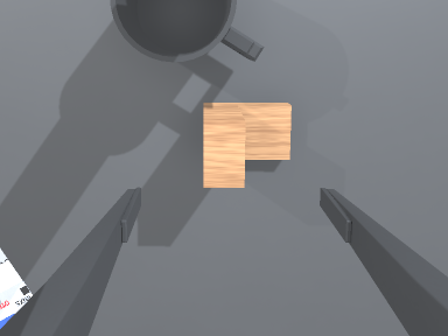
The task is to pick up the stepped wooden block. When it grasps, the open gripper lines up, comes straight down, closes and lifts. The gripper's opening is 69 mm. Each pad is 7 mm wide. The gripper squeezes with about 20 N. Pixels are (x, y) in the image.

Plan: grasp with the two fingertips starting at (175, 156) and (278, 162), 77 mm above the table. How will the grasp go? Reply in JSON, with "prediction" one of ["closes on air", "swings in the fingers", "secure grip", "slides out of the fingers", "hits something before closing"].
{"prediction": "closes on air"}
